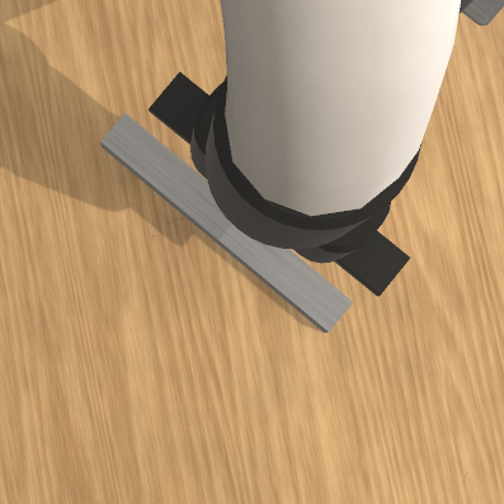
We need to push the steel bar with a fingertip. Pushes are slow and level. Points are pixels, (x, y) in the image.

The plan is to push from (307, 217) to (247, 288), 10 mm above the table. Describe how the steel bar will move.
It slides, and turns clockwise by about 20° (seen from above).
